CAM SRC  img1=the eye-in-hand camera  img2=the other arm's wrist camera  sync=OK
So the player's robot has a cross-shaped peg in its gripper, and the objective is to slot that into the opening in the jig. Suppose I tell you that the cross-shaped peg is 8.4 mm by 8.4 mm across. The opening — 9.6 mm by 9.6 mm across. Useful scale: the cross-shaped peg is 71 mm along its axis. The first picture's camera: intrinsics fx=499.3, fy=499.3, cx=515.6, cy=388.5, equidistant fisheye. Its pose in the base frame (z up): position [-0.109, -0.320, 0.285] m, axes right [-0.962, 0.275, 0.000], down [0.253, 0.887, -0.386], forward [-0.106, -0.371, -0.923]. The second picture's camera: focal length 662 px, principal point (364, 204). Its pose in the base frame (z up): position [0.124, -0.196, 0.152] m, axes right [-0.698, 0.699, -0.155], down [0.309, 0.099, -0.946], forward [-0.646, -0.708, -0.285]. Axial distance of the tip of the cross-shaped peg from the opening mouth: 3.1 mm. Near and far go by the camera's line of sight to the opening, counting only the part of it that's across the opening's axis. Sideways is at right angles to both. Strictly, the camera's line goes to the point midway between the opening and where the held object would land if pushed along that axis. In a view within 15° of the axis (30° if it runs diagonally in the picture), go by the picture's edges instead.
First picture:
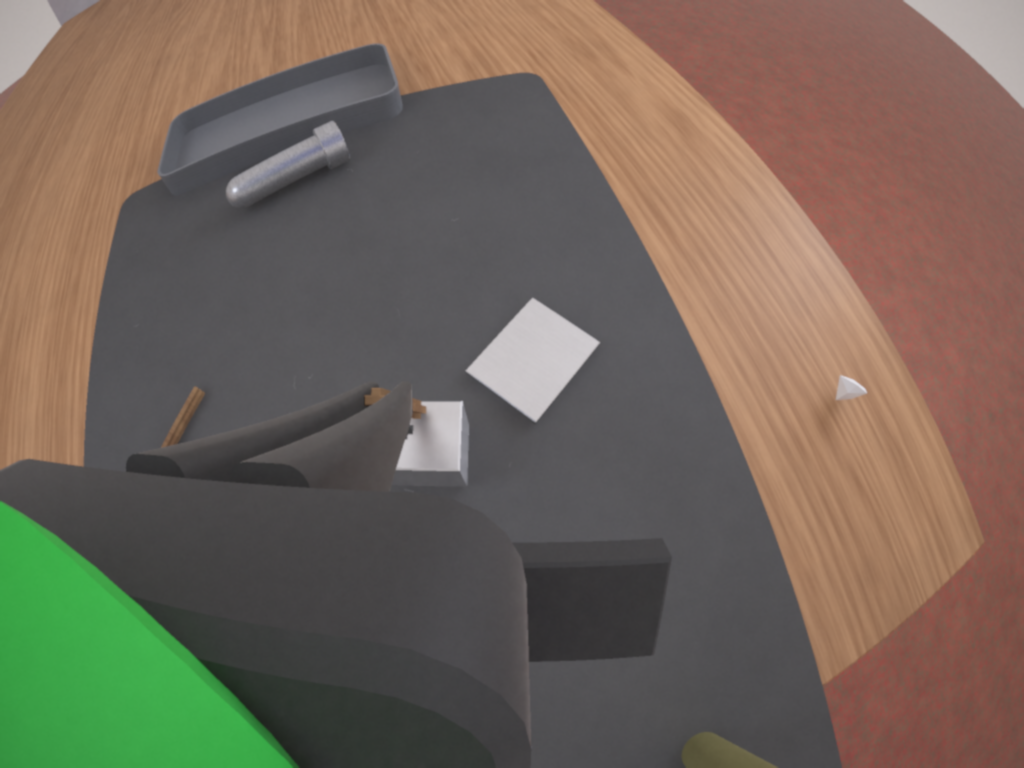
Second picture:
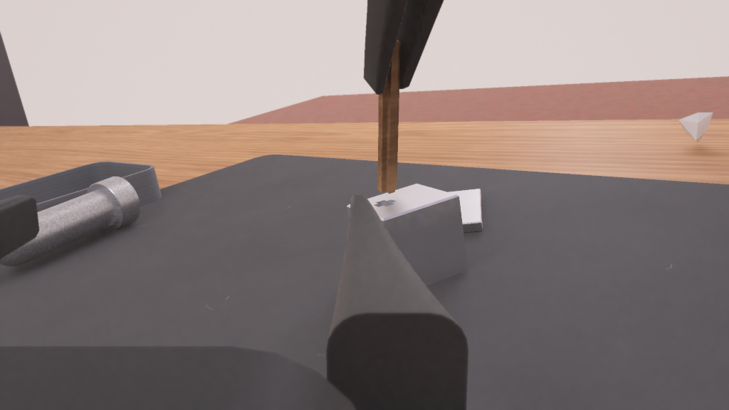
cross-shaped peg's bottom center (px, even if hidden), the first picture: (417, 409)
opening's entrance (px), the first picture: (403, 429)
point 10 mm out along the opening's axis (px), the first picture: (398, 422)
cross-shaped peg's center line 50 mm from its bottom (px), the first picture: (391, 404)
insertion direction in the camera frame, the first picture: [0.00, 0.39, 0.92]
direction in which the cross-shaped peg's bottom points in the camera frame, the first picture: [0.00, 0.09, 1.00]
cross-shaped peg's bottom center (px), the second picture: (387, 189)
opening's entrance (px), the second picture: (385, 203)
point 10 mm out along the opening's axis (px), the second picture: (381, 182)
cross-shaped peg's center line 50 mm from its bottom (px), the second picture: (389, 89)
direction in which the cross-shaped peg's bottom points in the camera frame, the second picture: [0.00, 0.84, 0.54]
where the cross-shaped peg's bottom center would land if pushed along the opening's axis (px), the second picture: (388, 195)
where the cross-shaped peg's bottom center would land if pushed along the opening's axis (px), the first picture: (419, 412)

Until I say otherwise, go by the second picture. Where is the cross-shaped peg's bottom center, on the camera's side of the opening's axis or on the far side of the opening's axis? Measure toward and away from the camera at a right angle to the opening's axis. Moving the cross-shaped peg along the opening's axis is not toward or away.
far side

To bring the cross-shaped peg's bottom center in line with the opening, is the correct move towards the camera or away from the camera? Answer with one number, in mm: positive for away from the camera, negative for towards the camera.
-11.0

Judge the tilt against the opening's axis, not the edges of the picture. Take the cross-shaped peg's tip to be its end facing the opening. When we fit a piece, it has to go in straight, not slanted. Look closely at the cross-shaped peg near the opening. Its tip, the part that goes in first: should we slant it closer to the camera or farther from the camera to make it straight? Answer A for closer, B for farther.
A

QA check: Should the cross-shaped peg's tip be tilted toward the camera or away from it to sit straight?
The tip should be tilted 16° toward the camera.

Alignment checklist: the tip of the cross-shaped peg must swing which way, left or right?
right

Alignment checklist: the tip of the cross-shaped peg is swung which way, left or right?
left

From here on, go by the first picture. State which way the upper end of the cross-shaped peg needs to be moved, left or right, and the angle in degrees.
Right, 10 degrees

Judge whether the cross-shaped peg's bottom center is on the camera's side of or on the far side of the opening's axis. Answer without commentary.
far side

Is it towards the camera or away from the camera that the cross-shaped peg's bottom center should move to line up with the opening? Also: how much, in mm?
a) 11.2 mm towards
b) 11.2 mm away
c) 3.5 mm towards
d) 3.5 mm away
c
